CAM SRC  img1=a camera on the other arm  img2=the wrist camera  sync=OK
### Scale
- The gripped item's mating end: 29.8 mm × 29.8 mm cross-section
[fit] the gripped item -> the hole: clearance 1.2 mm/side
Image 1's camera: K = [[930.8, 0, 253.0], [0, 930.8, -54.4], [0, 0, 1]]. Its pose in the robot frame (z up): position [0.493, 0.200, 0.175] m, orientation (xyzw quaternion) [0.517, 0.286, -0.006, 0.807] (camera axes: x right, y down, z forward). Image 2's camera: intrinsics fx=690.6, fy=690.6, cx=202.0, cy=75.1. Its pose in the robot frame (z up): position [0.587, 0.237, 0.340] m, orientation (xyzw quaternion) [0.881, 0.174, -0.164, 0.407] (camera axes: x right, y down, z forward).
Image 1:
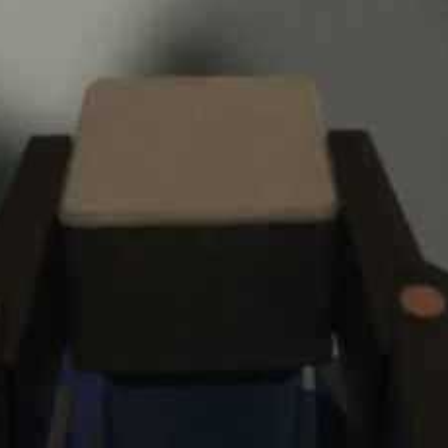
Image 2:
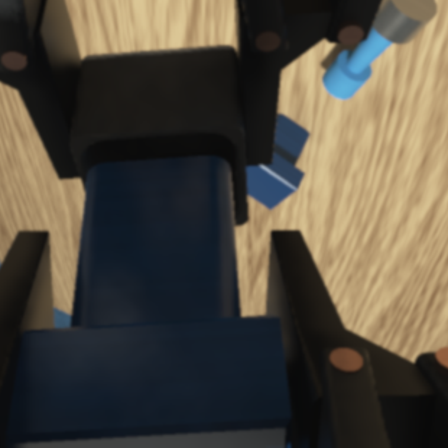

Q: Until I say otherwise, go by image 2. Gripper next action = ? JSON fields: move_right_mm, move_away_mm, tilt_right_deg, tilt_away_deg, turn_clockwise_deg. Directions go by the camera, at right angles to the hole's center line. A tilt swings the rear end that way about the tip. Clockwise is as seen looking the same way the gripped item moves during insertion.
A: {"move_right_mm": 0.1, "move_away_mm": 0.8, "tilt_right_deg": 0, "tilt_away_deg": 0, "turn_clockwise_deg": 0}
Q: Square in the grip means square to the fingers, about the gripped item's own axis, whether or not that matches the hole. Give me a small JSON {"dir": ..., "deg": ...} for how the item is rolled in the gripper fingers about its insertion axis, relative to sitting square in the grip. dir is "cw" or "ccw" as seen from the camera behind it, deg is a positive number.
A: {"dir": "ccw", "deg": 7}
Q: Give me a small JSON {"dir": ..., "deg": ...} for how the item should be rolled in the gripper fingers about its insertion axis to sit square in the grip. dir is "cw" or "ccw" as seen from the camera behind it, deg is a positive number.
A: {"dir": "cw", "deg": 7}
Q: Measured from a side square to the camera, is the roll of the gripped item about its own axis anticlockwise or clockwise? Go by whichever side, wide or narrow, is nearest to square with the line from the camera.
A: Anticlockwise
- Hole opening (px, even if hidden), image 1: x=202, y=280
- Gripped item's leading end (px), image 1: x=202, y=310
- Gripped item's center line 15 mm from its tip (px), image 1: x=203, y=384
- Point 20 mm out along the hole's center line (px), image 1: x=203, y=380
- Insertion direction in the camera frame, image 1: [0.01, -0.94, -0.35]
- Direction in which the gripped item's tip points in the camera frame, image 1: [0.01, -0.94, -0.35]
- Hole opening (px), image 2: x=165, y=185
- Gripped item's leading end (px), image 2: x=164, y=202
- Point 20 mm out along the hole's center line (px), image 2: x=164, y=265
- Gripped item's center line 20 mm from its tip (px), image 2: x=163, y=286
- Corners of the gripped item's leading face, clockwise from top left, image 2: x=83, y=164, x=229, y=154, x=235, y=236, x=107, y=244
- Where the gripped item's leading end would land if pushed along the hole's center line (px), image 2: x=164, y=183
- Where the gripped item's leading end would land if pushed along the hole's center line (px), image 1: x=202, y=283
